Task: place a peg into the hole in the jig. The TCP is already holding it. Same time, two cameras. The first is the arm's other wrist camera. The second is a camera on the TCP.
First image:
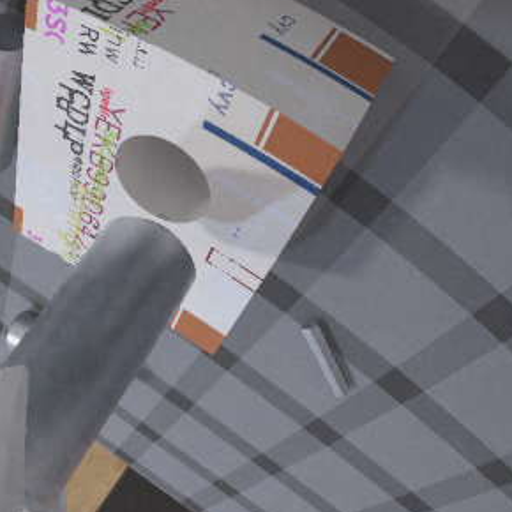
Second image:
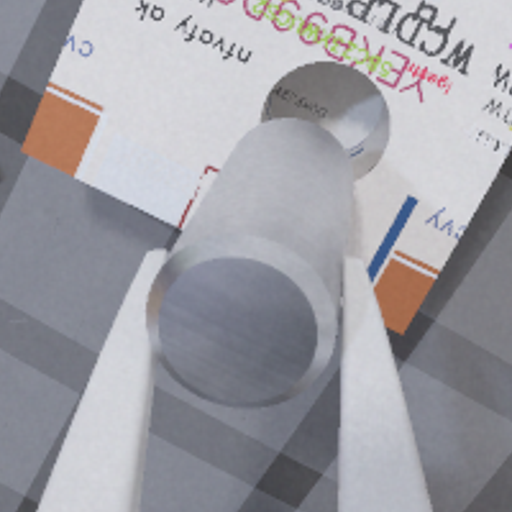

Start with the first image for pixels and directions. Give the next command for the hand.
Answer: Swing the peg's back end 3° to the left, pivoting on its tip. Move the peg 8.4 mm to the left. Then push it straight in.
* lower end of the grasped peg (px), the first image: (153, 249)
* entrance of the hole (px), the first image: (161, 180)
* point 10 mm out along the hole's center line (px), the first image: (139, 205)
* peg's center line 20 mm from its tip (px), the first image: (107, 316)
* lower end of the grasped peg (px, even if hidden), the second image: (290, 177)
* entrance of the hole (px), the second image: (325, 125)
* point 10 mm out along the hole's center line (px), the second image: (325, 137)
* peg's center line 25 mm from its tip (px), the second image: (274, 224)
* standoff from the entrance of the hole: 16.4 mm
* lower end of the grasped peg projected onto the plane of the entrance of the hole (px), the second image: (294, 155)
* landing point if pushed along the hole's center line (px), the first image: (188, 205)

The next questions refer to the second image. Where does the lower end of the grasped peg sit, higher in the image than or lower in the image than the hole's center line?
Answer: lower

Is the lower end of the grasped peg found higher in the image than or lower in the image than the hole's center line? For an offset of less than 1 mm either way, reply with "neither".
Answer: lower
